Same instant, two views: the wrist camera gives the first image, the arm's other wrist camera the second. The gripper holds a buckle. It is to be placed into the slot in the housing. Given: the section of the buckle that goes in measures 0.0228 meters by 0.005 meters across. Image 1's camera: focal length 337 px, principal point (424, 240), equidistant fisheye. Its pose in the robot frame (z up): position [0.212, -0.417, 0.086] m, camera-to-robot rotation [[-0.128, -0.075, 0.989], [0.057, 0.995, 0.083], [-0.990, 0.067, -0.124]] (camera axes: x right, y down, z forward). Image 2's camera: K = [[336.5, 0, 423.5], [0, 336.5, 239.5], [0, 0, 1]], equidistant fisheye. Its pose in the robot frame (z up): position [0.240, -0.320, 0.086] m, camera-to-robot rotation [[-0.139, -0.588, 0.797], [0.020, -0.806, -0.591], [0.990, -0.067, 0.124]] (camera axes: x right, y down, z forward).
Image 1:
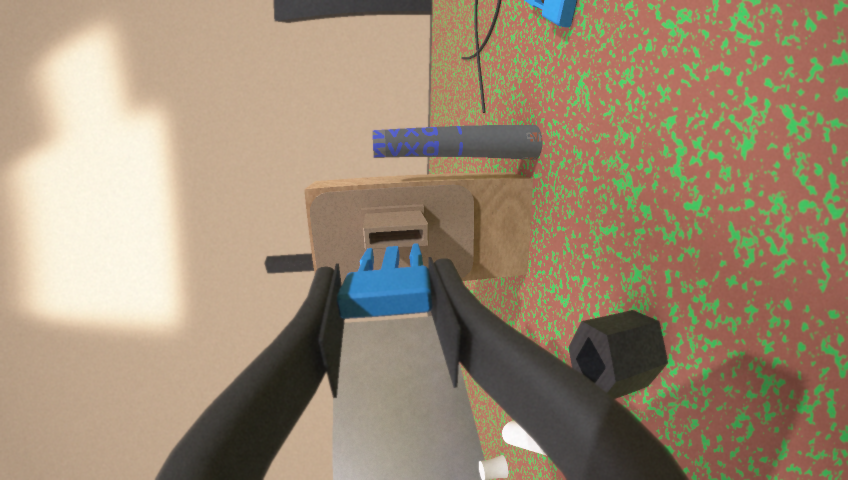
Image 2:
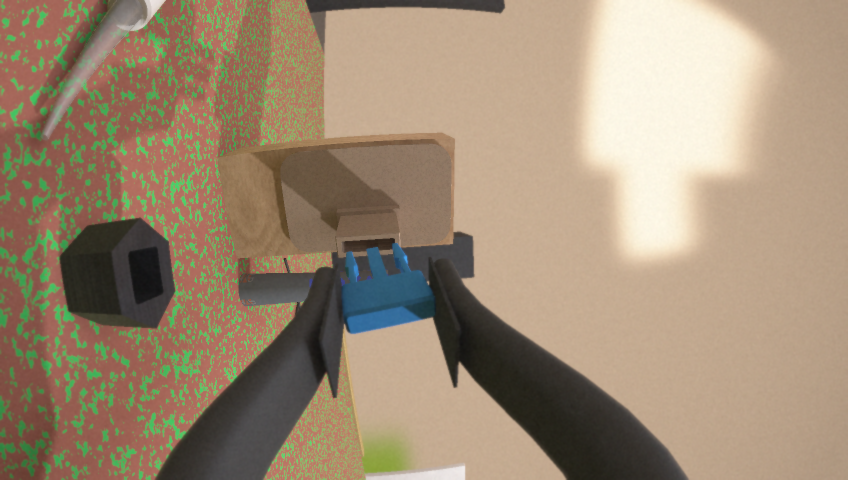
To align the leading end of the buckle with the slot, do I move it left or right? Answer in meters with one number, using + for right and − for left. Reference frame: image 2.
-0.0019

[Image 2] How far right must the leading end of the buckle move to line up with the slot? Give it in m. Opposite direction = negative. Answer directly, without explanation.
-0.0019

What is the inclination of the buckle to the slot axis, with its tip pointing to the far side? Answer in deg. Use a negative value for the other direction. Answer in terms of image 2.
1

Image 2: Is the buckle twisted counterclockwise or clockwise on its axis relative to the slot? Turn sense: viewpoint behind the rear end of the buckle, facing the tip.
counterclockwise

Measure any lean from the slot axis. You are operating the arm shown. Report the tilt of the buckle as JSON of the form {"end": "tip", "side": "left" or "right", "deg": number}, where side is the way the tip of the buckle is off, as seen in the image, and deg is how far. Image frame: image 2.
{"end": "tip", "side": "left", "deg": 7}

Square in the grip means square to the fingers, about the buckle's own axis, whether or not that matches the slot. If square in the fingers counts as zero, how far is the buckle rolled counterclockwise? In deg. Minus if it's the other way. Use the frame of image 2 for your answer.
4
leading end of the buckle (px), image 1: (393, 251)
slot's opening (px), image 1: (396, 236)
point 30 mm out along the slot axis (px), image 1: (401, 261)
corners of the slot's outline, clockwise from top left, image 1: (368, 232), (423, 229), (423, 241), (369, 244)
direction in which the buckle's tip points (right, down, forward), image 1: [-0.02, -0.31, 0.95]
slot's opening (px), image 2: (368, 245)
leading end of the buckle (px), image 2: (372, 253)
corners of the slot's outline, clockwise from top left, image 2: (340, 241), (394, 237), (395, 249), (342, 252)
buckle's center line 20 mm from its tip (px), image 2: (379, 277)
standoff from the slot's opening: 0.0126 m
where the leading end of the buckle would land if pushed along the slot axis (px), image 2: (372, 240)
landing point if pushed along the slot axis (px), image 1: (391, 242)

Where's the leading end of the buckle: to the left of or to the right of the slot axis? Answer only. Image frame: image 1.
left

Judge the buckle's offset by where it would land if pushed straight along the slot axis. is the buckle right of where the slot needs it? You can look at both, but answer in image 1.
no
